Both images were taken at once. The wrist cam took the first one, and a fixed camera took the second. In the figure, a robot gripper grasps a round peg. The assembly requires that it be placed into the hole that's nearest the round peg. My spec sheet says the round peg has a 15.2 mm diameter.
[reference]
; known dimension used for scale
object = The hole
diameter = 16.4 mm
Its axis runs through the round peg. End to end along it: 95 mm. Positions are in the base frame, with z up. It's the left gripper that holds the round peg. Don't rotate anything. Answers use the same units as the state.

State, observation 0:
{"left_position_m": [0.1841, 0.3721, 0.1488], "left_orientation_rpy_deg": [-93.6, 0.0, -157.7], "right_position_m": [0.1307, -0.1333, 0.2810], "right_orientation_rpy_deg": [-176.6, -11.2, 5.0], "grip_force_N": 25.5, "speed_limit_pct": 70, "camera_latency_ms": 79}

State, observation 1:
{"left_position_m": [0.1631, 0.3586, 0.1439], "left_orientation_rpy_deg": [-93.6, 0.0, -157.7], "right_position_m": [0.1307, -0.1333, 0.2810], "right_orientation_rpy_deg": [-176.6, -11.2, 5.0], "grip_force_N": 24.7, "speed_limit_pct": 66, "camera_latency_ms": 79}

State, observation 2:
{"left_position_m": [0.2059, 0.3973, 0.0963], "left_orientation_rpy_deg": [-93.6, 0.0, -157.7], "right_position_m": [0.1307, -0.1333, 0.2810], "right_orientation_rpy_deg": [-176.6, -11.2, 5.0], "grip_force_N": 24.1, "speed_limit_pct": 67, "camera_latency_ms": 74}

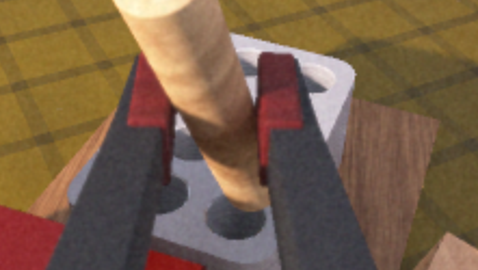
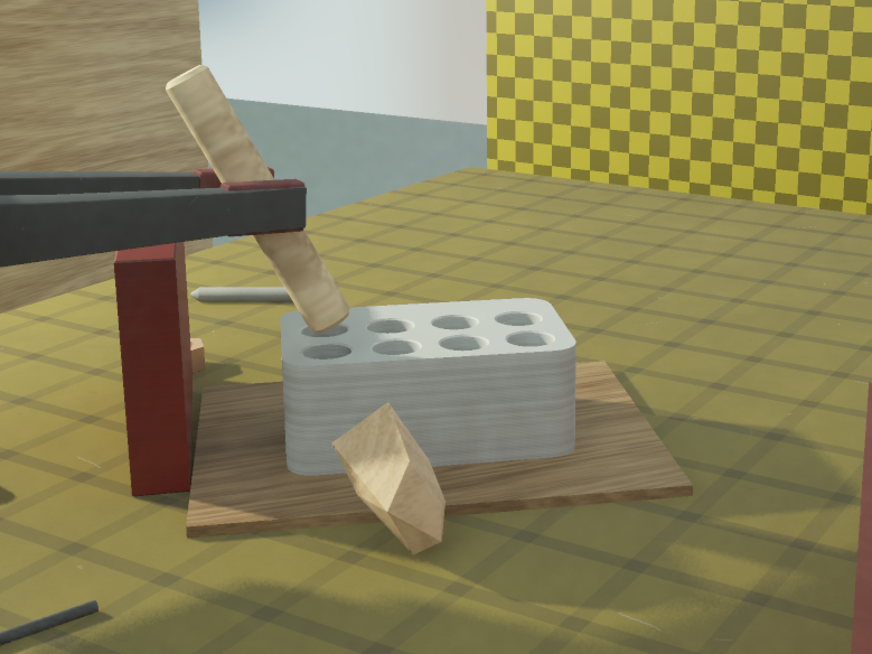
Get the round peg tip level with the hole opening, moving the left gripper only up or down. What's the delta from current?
[0.0000, 0.0000, -0.0110]
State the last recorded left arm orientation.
[-93.6, 0.0, -157.7]
